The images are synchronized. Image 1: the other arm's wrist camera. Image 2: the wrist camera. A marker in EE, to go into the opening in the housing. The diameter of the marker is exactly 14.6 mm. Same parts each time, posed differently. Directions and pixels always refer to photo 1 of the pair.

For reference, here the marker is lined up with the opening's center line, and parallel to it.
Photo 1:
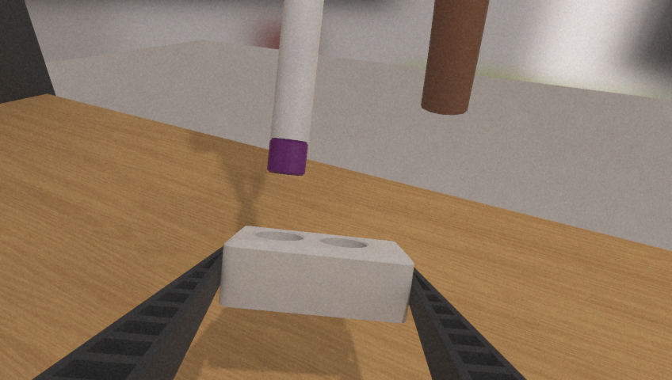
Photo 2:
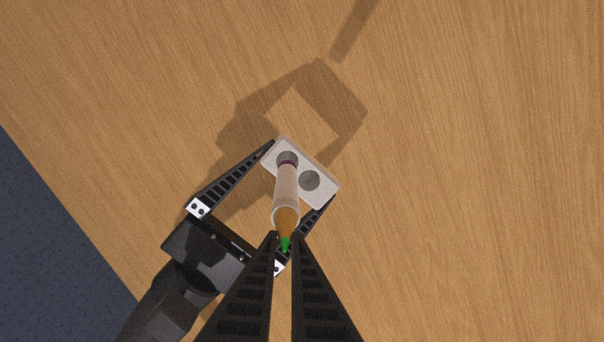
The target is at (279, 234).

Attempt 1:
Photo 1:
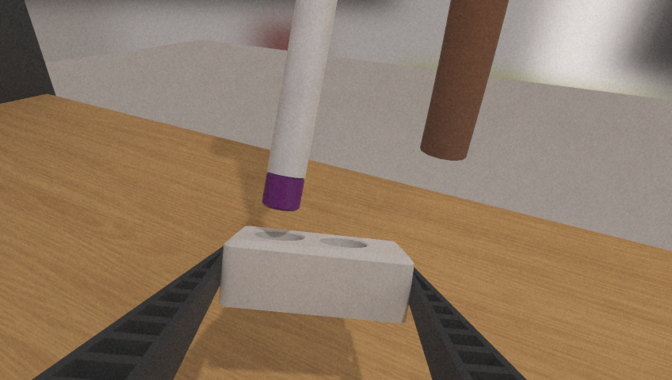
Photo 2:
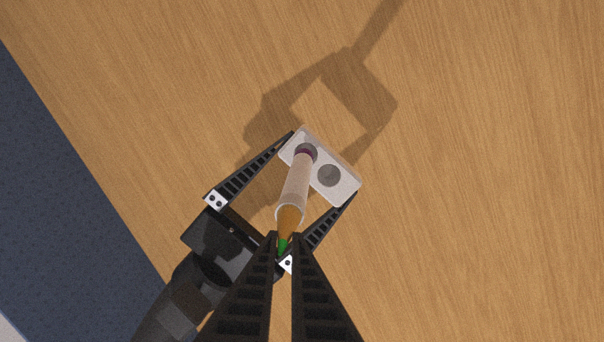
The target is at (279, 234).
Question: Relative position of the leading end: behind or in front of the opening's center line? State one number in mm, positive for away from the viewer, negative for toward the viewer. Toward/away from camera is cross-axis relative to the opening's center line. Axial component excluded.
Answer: -0.1

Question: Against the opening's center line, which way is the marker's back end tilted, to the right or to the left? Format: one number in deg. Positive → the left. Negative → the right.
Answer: -4

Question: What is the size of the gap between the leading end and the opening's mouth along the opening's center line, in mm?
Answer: 10.8 mm

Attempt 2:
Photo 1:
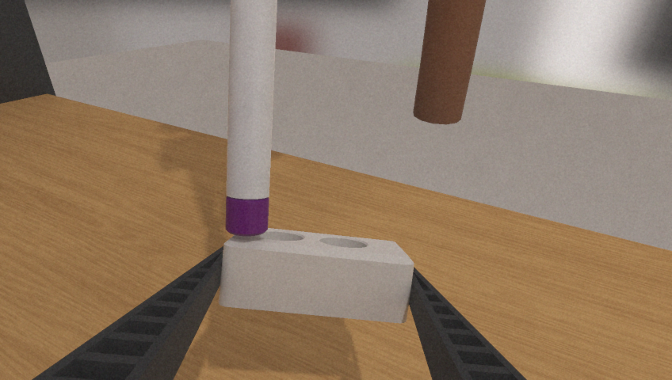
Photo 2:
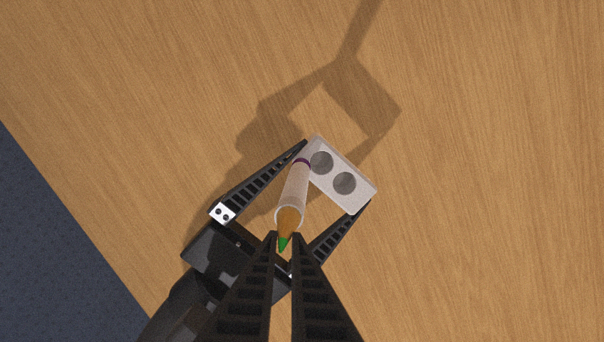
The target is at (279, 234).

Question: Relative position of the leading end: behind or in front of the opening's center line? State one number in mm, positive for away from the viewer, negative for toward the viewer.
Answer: -10.9

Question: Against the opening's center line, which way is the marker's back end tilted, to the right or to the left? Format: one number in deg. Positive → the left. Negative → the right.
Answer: +3

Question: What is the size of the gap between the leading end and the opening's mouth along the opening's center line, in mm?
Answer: 2.6 mm
